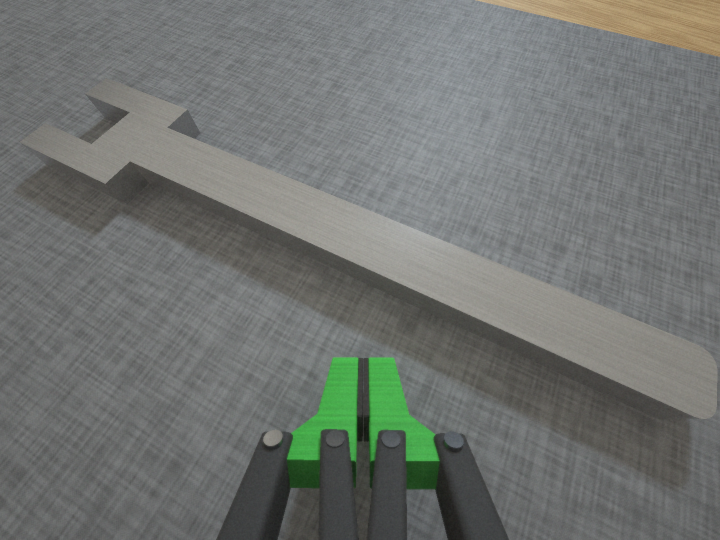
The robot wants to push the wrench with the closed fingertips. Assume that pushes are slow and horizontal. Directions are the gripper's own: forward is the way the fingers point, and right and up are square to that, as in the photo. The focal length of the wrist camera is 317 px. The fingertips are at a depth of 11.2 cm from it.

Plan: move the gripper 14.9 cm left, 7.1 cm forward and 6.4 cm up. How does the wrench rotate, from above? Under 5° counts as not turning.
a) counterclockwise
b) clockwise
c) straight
c

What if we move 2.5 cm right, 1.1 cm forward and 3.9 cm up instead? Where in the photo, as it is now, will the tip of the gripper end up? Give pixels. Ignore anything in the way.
(436, 254)

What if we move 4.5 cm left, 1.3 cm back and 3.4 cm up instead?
(201, 300)
